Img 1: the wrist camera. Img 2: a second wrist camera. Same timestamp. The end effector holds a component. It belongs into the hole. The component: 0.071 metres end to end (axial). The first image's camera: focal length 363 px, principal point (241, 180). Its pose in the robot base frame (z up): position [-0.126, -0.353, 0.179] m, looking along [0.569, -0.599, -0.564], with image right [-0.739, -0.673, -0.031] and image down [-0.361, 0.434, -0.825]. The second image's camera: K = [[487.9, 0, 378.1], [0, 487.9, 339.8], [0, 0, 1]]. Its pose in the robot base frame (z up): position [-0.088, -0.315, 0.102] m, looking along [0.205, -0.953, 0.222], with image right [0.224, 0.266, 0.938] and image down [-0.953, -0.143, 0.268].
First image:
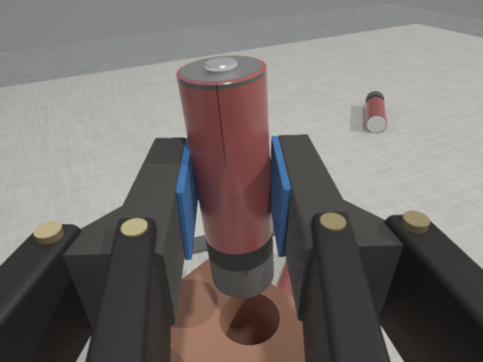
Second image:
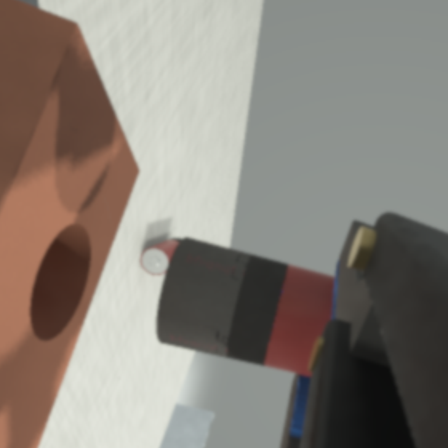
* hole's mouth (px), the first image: (249, 317)
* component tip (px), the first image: (243, 273)
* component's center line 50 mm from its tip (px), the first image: (229, 143)
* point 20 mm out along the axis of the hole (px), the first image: (248, 279)
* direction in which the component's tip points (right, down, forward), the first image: [0.07, 0.82, 0.56]
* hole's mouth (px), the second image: (63, 282)
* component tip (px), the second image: (173, 289)
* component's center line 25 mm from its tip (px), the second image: (301, 321)
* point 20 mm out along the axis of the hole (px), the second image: (179, 314)
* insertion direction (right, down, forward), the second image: [-0.94, -0.27, -0.22]
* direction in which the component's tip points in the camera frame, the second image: [-0.95, -0.23, -0.20]
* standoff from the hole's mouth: 17 mm
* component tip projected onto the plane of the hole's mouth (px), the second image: (77, 262)
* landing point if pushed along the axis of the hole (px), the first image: (244, 305)
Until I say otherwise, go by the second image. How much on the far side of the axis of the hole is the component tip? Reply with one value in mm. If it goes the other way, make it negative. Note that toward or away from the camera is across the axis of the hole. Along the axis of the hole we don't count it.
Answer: 3
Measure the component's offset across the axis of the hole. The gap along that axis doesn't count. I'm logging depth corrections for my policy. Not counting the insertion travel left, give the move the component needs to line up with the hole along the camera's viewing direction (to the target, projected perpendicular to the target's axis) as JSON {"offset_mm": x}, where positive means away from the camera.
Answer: {"offset_mm": -3}
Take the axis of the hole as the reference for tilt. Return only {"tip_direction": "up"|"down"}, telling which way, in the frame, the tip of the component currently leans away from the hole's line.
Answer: {"tip_direction": "down"}
